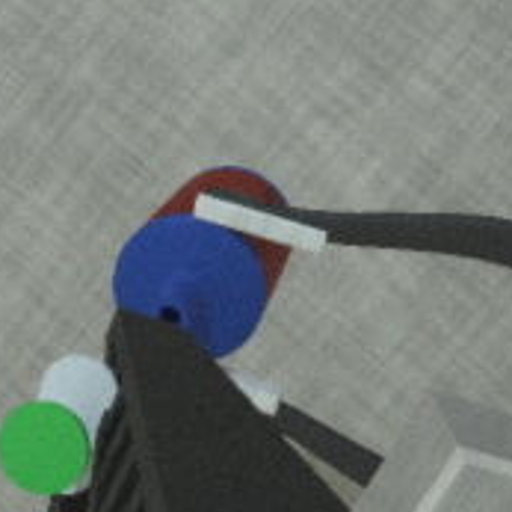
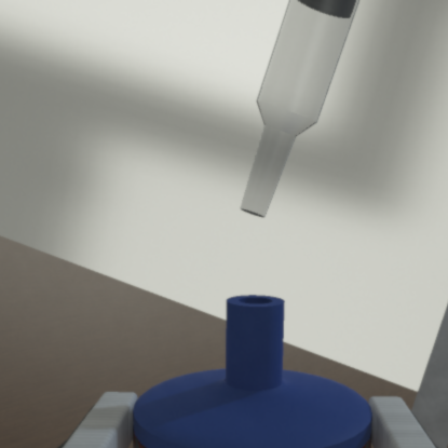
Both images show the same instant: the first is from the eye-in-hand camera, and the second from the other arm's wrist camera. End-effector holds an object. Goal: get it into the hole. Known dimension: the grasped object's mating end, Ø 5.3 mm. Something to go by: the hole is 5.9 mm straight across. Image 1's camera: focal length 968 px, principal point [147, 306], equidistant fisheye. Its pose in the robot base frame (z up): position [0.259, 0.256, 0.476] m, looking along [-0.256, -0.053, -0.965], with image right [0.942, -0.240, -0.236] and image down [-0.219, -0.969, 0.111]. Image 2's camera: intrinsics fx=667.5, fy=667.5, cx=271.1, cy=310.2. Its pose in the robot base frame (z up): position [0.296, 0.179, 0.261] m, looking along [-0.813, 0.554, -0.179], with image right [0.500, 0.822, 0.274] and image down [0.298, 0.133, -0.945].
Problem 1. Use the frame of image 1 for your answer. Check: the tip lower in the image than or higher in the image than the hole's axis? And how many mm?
lower, 1.6 mm
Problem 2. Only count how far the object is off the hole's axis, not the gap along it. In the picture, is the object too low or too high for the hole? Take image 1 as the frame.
It's too low in the picture.
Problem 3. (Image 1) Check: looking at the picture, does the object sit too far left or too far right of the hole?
Too far right
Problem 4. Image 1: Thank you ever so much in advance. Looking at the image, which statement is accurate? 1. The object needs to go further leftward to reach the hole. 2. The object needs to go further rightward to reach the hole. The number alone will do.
1
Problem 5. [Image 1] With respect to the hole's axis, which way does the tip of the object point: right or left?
left
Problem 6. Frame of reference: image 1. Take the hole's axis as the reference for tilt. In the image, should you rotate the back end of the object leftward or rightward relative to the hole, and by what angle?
Leftward, 6°
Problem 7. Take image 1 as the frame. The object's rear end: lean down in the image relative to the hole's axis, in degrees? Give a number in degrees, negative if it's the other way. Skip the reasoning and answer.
-17
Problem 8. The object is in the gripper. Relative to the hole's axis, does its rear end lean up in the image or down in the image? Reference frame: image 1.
up
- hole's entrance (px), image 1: [169, 317]
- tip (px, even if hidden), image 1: [168, 348]
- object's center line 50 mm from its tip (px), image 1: [128, 379]
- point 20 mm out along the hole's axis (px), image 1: [147, 348]
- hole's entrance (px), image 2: [255, 300]
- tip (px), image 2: [252, 213]
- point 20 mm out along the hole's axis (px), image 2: [257, 181]
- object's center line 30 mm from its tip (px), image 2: [316, 22]
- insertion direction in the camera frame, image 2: [-0.03, 0.98, 0.21]
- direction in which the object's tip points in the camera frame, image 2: [-0.33, 0.92, 0.23]
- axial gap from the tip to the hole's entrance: 15.1 mm
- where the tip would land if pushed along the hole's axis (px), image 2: [250, 305]
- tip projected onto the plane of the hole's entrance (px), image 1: [183, 324]
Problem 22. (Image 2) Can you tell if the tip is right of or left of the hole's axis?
left
